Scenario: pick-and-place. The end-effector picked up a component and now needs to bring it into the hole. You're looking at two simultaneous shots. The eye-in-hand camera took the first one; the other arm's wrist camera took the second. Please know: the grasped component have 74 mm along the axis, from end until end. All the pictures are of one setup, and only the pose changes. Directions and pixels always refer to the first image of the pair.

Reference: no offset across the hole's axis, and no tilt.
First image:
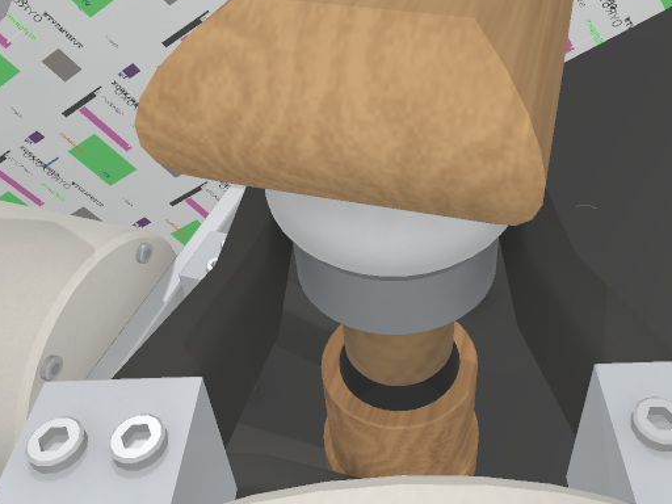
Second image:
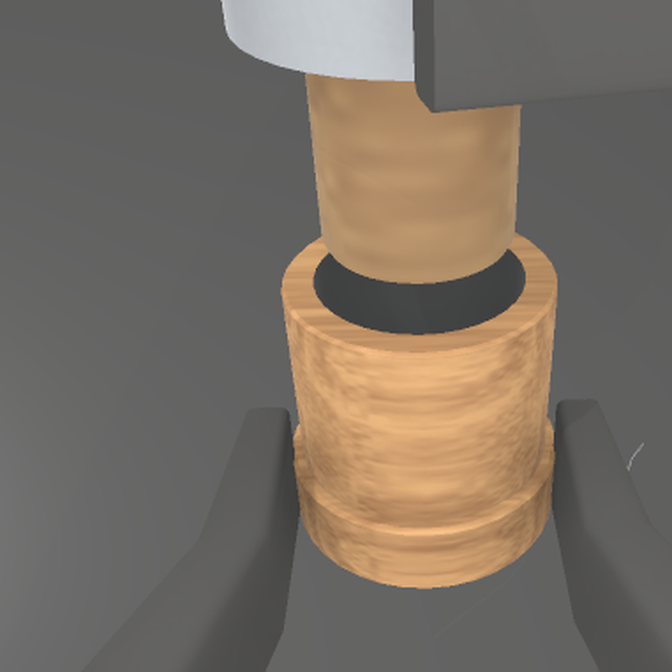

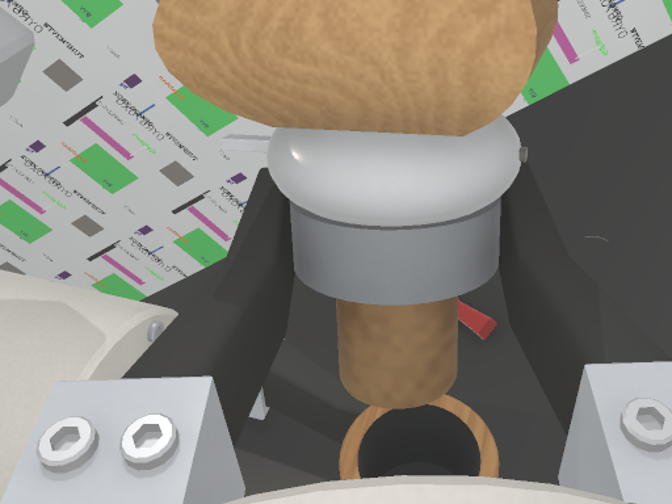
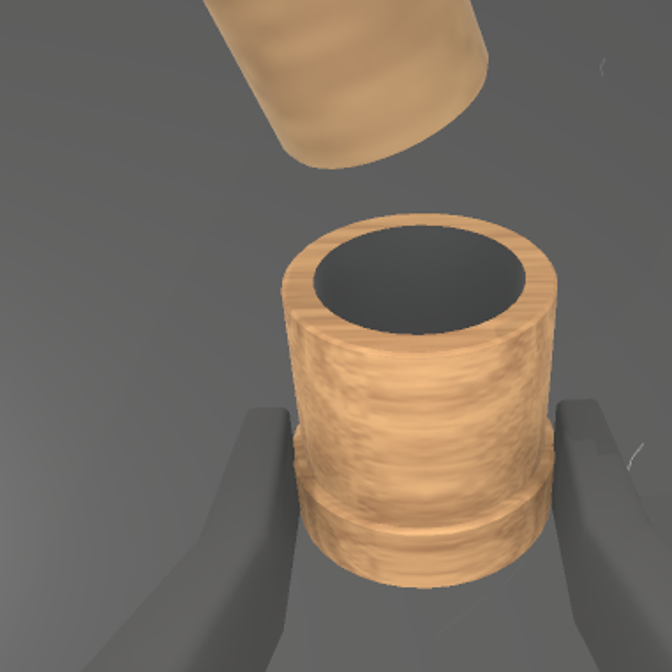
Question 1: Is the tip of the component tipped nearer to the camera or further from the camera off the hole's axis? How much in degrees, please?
nearer, 21 degrees
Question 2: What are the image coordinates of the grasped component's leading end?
(398, 374)
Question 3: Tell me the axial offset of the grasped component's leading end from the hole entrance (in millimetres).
20.9 mm

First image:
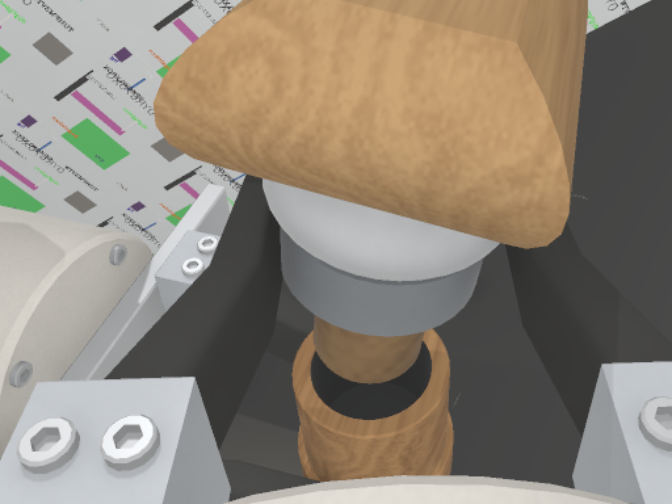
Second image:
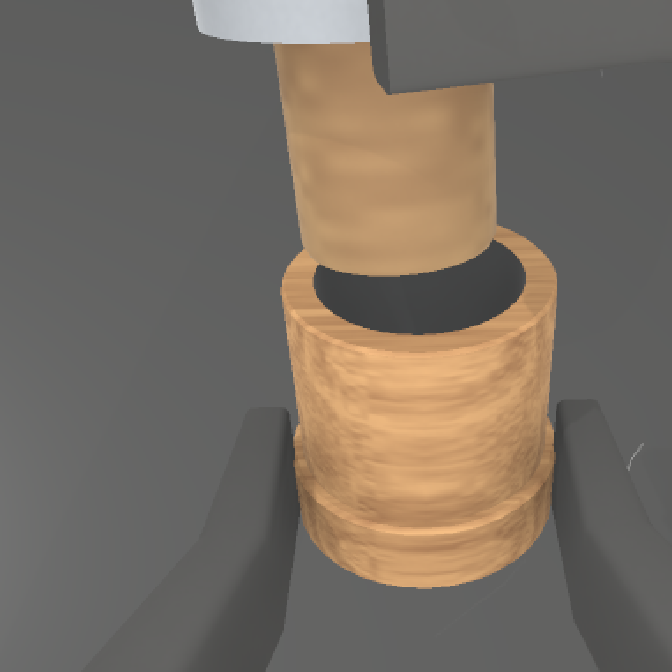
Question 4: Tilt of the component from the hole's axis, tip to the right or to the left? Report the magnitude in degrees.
left, 8 degrees
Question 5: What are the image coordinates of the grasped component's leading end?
(367, 339)
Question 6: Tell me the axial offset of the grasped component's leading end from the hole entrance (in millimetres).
5.1 mm
